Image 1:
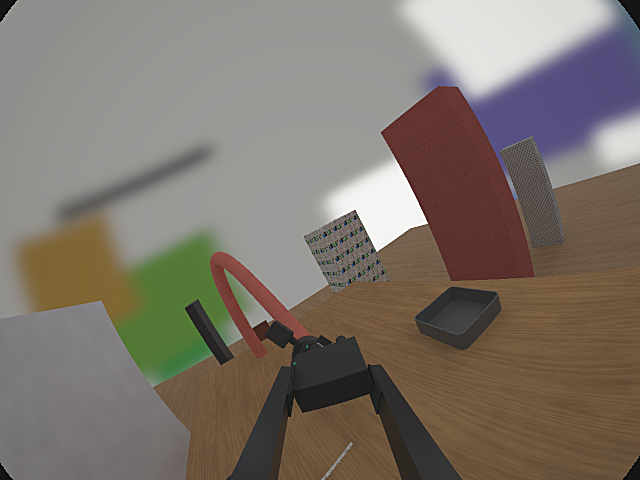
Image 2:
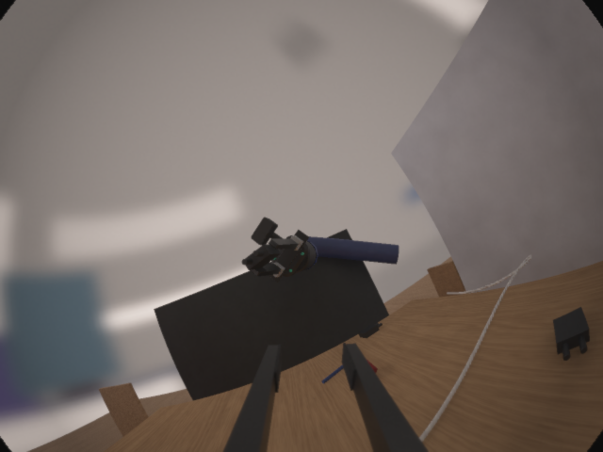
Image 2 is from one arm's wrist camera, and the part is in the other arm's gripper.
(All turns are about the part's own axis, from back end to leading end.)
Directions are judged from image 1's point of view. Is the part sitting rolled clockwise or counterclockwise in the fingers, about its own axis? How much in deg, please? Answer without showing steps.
19 deg counterclockwise
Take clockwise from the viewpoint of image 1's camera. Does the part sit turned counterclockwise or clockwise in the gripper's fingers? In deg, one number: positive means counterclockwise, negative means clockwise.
19
